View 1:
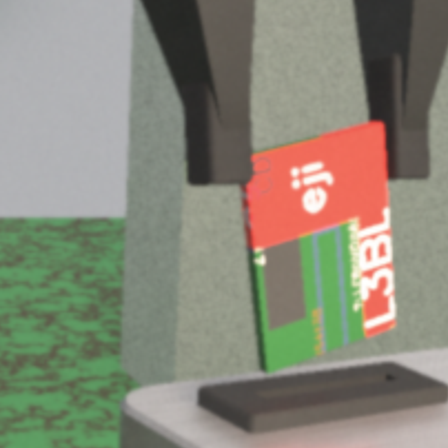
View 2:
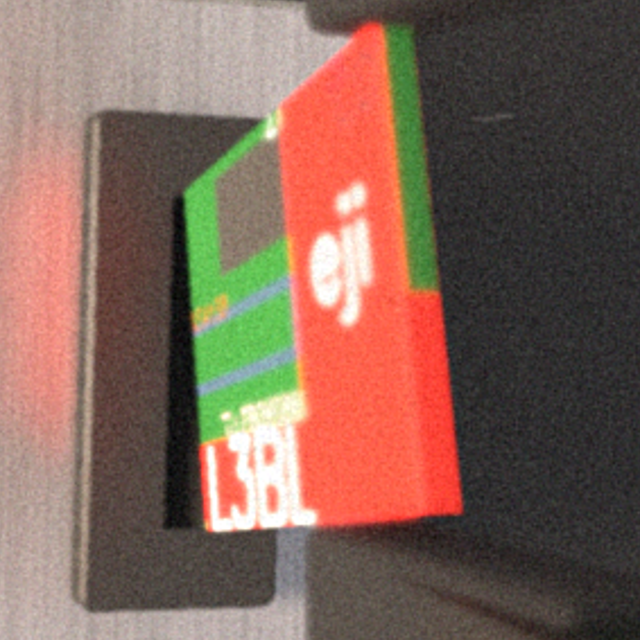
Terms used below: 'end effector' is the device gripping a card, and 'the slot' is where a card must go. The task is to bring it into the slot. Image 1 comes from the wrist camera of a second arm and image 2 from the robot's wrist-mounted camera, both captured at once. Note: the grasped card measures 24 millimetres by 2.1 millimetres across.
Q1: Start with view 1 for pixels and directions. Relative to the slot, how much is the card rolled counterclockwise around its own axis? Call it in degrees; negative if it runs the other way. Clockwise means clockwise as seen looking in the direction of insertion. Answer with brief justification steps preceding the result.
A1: Across its leading end, its midline runs from [263, 373] to [390, 325]
Matched to the slot, that would run from [262, 372] to [391, 325]
So it's rolled about 2° counterclockwise
Answer: 2
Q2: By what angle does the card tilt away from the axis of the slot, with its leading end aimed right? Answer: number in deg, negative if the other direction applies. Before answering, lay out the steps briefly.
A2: Leading end at [329, 348]
30 mm back along its center line: [313, 152]
If it were straight, that would be at [344, 147]
The difference has a component of 30.2 px left
At about 7.06 px/mm, that's 30.2 / 7.06 = 4.3 mm
Its rear end leans asin(4.3 / 30) = 8° that way, so its leading end points right
Answer: 8
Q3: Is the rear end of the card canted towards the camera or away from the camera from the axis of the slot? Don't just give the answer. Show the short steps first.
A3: If it were straight, the card would be seen about 75° from end-on
It's seen about 67° from end-on
Its rear end leans 75 - 67 = 8° towards the camera, so its leading end points away from the camera
Answer: towards
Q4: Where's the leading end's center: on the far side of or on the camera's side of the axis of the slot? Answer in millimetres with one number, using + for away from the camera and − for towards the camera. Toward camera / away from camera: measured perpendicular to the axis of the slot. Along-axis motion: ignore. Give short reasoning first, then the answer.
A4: View 1: leading end at [329, 348], slot at [328, 385]
View 2: leading end at [209, 356], slot at [187, 362]
Let g be the gap along the axis, d the offset away from view 1's camera, and s the offset to the right in view 1
s ≈ -0.3 mm
In view 1 it looks 5.6 mm out along the axis: 0.96 g + 0.29 d = 5.6
In view 2 it looks 1.4 mm out along the axis: 0.33 g + 0.84 d - 0.44 s = 1.4
Solving: g = 6.1 mm, d = -0.9 mm
Answer: -0.9
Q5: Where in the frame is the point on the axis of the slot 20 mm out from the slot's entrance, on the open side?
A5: [338, 256]
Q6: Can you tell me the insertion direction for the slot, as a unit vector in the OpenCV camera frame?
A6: [-0.09, 0.96, 0.25]
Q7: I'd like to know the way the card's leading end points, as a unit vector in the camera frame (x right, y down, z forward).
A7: [0.05, 0.92, 0.40]
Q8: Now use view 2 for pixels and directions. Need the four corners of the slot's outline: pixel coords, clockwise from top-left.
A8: [172, 194], [212, 196], [202, 528], [163, 529]
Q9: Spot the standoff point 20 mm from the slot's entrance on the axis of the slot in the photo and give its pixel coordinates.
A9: [295, 383]
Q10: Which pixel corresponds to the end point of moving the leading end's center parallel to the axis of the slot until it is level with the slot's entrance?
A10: [181, 351]
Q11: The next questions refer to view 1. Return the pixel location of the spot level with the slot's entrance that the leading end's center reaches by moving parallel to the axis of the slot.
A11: [326, 387]
